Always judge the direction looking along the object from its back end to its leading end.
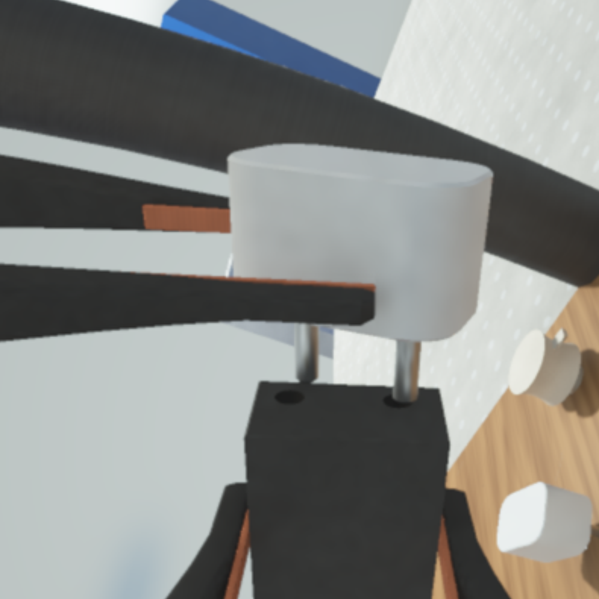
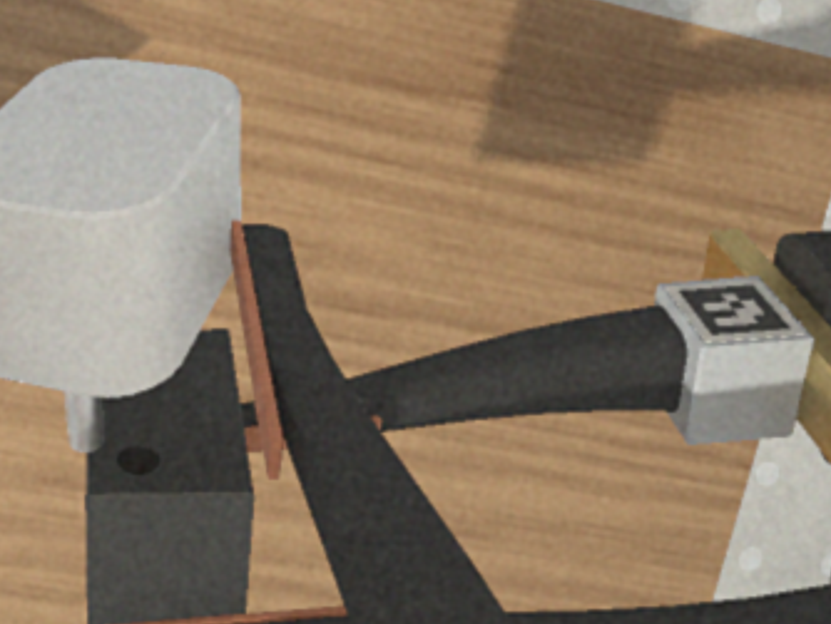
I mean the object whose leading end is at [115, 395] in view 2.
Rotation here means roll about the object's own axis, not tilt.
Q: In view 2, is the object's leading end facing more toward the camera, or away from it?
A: away
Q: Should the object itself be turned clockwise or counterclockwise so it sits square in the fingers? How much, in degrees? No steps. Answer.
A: 22 deg counterclockwise
